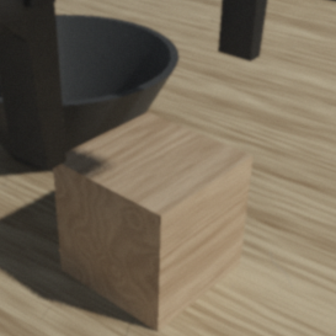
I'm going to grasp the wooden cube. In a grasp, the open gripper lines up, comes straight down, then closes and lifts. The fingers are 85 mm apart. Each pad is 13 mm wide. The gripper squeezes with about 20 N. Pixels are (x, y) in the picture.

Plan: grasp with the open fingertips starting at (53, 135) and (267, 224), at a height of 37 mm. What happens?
It's held firmly, and lifts cleanly.
